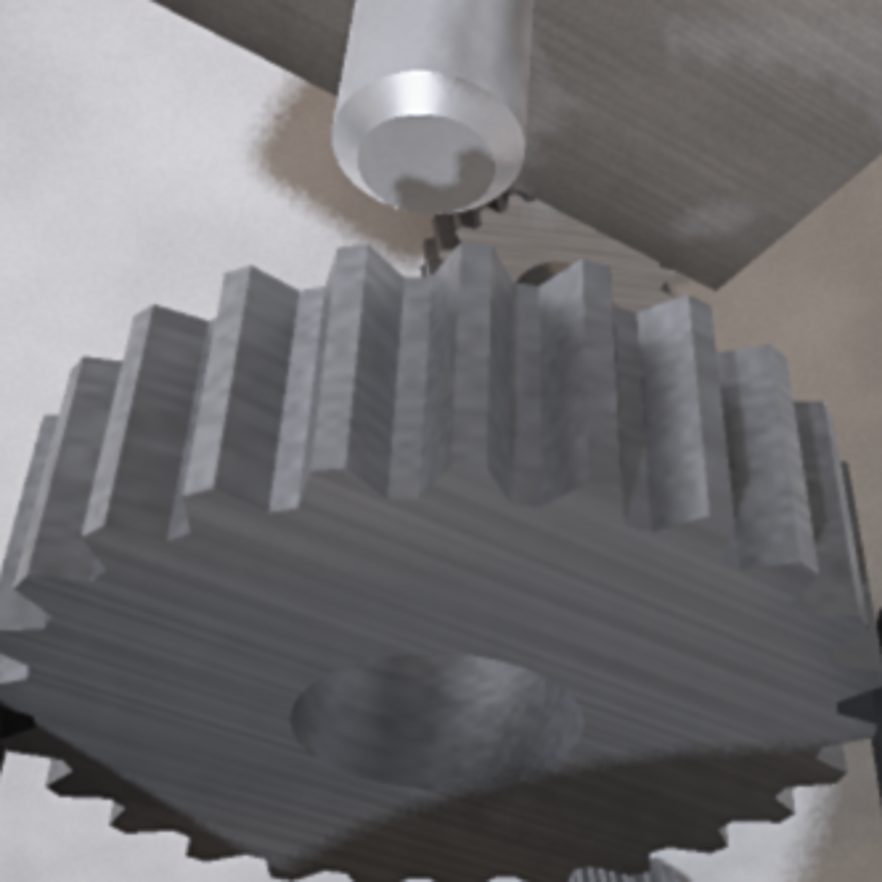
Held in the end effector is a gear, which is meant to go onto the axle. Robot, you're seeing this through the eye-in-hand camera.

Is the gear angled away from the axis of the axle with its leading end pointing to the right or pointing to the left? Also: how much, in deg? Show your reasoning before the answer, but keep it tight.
Leading end at (446, 520)
10 mm back along its center line: (439, 685)
If it were straight, that would be at (432, 686)
The difference has a component of 6.9 px to the right
At about 19.62 px/mm, that's 6.9 / 19.62 = 0.4 mm
Its rear end leans asin(0.4 / 10) = 2° that way, so its leading end points to the left
Final answer: Left, 2°
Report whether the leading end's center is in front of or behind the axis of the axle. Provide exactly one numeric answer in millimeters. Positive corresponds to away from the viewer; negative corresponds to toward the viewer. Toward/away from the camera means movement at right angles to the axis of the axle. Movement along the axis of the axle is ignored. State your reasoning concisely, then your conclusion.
Leading end at (446, 520), axle at (426, 165)
Gap along the axis ≈ 31.2 mm
Pushed straight on, it lands at (479, 138)
Its miss has a component of 33.0 px toward the viewer
Scale that way ≈ 10.43 px/mm
Offset = 33.0 / 10.43 = 3.2 mm
Final answer: -3.2
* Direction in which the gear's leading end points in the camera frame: [-0.01, -0.74, 0.68]
